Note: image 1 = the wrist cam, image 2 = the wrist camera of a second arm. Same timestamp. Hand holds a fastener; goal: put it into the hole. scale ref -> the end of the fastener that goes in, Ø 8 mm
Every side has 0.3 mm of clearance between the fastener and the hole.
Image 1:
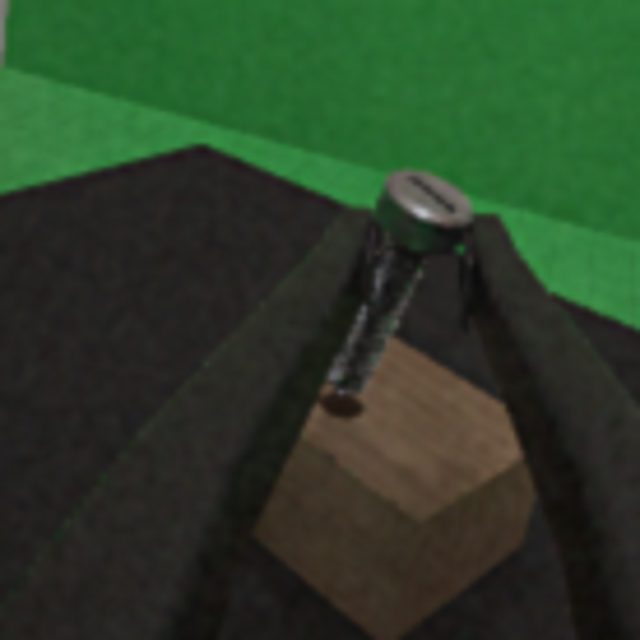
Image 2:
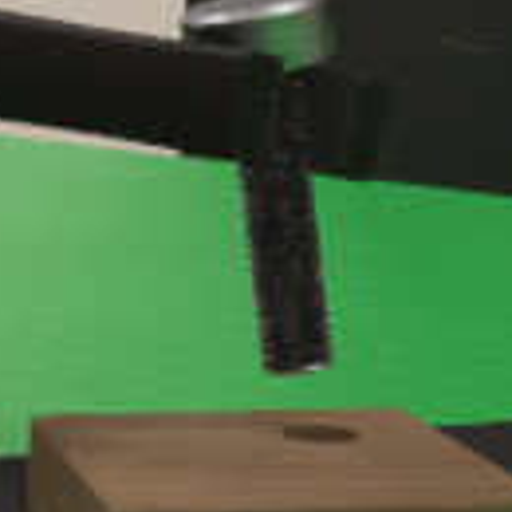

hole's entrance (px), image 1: (341, 404)
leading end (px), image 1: (345, 381)
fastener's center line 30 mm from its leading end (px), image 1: (409, 242)
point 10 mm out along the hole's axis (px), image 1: (351, 357)
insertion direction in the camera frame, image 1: [-0.22, 0.91, 0.36]
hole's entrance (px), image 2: (318, 433)
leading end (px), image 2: (297, 365)
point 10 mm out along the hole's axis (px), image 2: (324, 342)
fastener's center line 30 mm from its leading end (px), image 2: (263, 92)
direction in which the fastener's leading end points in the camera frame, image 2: [0.19, 0.94, 0.28]
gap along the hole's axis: 7.0 mm
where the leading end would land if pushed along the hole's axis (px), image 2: (294, 428)
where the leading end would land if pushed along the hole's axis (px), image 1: (337, 414)
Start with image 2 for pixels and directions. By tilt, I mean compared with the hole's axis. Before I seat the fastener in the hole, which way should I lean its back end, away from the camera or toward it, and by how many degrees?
Away from the camera, by 6 degrees.
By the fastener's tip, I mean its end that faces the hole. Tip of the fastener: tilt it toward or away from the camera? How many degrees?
Toward, 6°
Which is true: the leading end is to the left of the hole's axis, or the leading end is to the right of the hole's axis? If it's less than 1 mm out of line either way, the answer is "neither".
left
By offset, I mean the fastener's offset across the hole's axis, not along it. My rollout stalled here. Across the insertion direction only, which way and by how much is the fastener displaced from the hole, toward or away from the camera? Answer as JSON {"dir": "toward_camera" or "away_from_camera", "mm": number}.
{"dir": "away_from_camera", "mm": 2.0}
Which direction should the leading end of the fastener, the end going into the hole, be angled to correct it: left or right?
left
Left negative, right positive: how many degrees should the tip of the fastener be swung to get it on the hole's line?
-10°
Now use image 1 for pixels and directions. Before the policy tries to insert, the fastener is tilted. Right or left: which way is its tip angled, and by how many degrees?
Left, 10 degrees
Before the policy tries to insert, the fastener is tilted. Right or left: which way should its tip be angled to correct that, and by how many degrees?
Right, 10 degrees
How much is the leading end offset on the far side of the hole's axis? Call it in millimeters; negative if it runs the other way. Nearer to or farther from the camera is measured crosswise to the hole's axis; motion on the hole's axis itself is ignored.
-3.3
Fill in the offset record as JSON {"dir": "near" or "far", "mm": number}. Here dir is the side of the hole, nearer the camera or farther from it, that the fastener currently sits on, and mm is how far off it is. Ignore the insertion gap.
{"dir": "near", "mm": 3.3}
